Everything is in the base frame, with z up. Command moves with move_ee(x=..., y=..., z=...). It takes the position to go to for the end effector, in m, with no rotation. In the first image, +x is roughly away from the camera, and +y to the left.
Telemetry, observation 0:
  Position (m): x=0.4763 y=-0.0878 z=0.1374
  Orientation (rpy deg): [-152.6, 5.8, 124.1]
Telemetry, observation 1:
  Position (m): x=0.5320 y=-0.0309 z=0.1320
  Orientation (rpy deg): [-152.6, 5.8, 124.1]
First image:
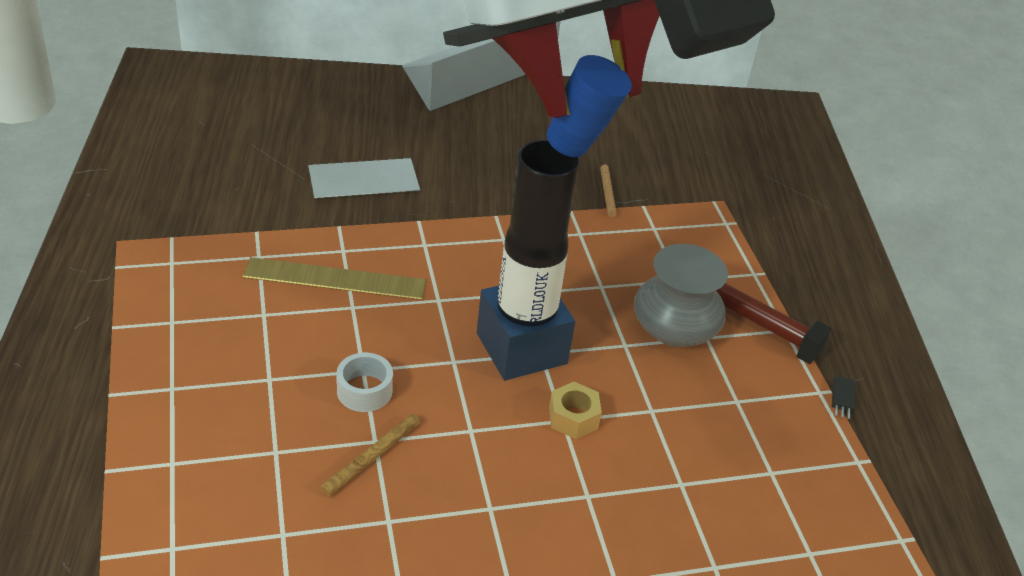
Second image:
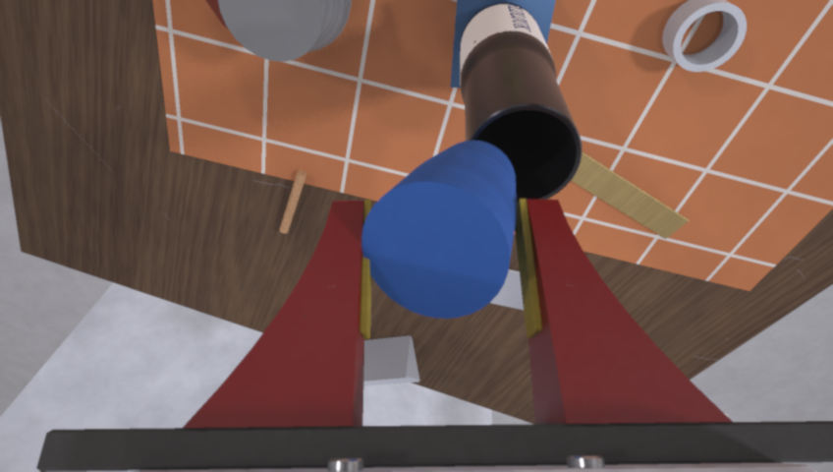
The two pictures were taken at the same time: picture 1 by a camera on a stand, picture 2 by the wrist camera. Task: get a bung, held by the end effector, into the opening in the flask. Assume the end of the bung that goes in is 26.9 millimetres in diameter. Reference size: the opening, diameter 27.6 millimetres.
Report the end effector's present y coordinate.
-0.0309
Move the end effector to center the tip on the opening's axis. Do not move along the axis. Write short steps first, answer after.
Now at x=0.5320 y=-0.0309 z=0.1320
Move by x=-0.0115 y=0.0074 z=0.0000
x: 0.5320 - 0.0115 = 0.5205
y: -0.0309 + 0.0074 = -0.0235
z: 0.1320 + 0.0000 = 0.1320
Answer: move_ee(x=0.5205, y=-0.0235, z=0.1320)
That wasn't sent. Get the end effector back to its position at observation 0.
move_ee(x=0.4763, y=-0.0878, z=0.1374)
